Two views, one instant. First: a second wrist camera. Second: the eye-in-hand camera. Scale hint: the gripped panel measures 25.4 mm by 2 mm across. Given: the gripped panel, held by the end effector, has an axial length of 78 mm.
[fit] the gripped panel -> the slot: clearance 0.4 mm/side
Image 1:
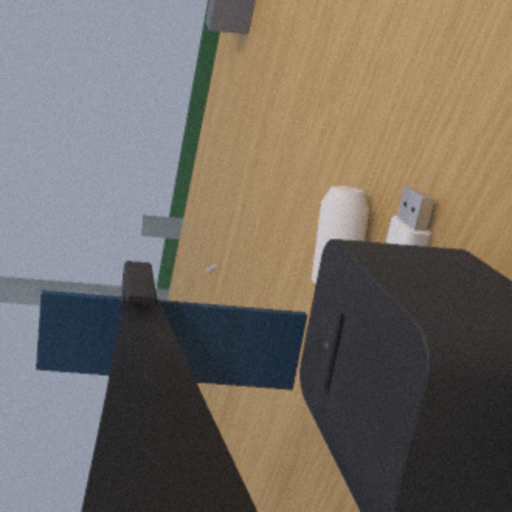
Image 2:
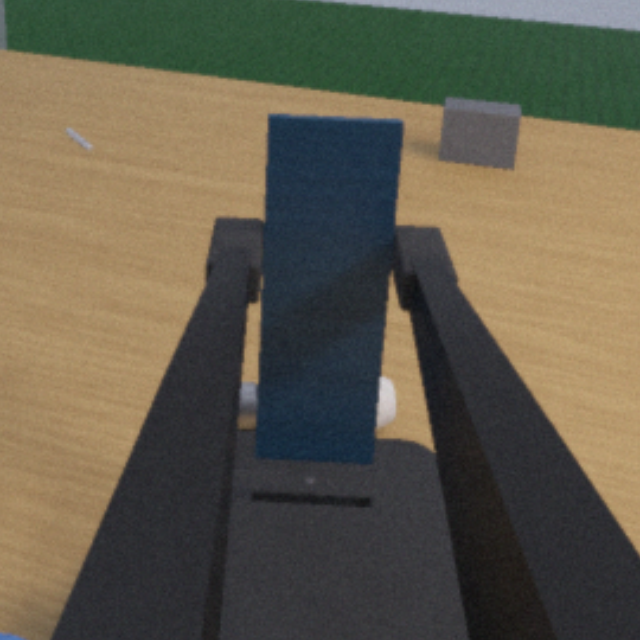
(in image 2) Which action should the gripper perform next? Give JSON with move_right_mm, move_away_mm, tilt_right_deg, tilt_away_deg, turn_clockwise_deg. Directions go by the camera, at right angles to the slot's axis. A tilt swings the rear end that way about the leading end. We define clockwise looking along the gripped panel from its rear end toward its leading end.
{"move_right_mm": -0.1, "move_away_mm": 0.1, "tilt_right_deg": 0, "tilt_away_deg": 0, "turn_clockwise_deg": 0}
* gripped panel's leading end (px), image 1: [299, 351]
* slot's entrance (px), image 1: [333, 354]
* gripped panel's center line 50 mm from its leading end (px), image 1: [133, 338]
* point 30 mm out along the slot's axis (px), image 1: [234, 346]
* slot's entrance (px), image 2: [310, 497]
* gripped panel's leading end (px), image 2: [313, 459]
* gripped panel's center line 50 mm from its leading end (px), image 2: [327, 252]
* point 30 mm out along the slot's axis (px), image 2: [317, 382]
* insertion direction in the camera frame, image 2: [-0.03, 0.95, 0.32]
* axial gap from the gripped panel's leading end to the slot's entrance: 11 mm
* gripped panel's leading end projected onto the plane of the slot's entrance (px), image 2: [311, 497]
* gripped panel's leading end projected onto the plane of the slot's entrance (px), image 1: [334, 354]
